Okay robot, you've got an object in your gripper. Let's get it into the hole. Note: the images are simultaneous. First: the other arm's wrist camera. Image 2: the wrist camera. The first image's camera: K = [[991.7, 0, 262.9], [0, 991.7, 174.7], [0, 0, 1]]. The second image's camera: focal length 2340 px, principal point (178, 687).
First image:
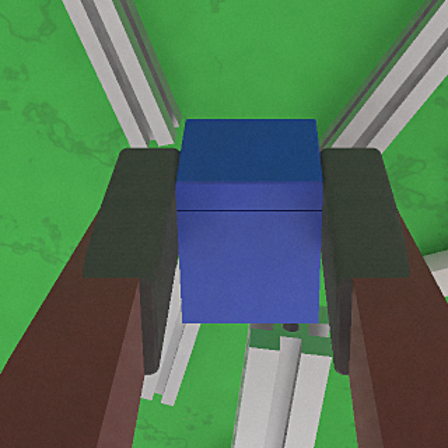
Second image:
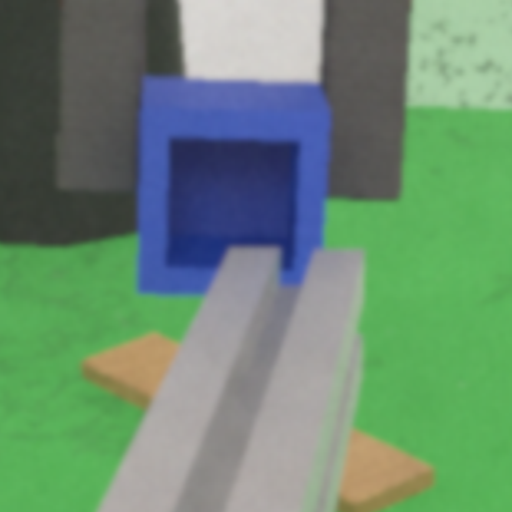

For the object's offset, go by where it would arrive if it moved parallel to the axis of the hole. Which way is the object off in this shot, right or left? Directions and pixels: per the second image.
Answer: It's off to the right.

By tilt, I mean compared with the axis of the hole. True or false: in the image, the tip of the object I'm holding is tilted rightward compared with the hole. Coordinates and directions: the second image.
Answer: True

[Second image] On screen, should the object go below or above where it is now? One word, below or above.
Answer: above

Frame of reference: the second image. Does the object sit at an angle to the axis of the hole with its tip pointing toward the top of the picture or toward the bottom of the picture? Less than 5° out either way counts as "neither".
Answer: neither

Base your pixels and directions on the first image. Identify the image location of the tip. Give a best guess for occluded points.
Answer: (290, 326)

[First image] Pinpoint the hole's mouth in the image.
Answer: (251, 284)

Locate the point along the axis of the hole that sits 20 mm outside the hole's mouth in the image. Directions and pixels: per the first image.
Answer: (251, 375)

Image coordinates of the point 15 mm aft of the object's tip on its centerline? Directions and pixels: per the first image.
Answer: (280, 387)

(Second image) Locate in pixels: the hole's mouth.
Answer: (232, 204)

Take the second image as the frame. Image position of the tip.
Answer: (296, 314)

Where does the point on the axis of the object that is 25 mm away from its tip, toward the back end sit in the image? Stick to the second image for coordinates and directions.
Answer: (277, 371)

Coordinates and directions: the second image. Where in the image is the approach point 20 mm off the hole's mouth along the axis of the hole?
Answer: (235, 238)

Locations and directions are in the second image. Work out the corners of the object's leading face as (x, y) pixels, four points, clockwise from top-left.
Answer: (230, 246), (364, 250), (361, 381), (229, 377)

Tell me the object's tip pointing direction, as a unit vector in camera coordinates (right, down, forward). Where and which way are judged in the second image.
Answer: [0.12, -0.38, 0.92]

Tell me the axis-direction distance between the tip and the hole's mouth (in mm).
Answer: 16.0

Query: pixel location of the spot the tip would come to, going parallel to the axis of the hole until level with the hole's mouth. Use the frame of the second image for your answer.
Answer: (290, 283)

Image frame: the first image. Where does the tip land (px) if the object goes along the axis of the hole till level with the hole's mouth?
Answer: (292, 254)

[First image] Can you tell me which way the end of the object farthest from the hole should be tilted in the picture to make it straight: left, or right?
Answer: Right
